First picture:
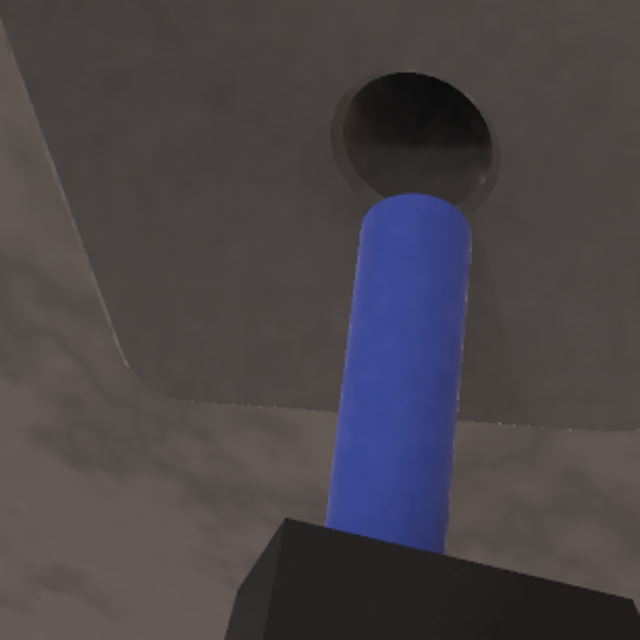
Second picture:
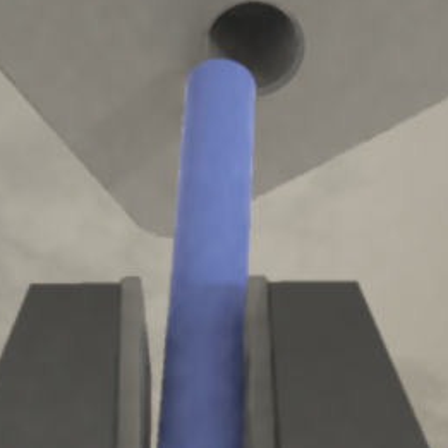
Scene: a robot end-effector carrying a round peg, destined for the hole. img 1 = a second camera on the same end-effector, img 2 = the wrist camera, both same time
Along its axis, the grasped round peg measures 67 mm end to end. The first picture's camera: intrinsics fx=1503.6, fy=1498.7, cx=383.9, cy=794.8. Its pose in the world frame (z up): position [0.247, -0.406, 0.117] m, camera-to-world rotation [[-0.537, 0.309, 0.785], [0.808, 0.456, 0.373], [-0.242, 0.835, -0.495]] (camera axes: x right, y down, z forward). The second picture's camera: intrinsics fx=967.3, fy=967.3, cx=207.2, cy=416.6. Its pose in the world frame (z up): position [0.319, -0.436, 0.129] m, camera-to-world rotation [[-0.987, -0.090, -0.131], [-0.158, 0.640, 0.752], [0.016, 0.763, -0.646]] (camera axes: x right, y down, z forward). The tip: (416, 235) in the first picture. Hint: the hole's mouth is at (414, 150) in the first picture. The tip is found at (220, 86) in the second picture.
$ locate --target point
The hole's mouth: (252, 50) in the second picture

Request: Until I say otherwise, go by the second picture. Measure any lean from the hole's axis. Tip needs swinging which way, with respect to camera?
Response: Away from the camera.
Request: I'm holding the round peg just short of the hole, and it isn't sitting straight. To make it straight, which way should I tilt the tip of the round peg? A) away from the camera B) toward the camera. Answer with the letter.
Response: A
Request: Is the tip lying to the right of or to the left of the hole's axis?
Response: left
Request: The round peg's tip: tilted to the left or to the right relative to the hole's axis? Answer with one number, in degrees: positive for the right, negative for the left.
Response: 5
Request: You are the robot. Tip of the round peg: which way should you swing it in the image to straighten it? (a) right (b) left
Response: b
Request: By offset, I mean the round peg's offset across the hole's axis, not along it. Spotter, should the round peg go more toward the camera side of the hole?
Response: Yes
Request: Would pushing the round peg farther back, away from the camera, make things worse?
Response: Yes
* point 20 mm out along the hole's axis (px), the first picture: (328, 381)
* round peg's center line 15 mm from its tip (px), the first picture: (395, 436)
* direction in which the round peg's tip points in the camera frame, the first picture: [0.09, -0.92, 0.38]
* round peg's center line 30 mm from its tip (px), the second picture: (205, 338)
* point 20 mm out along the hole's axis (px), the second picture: (262, 170)
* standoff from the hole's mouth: 3 mm
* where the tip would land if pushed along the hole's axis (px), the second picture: (219, 72)
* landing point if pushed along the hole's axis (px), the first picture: (426, 207)
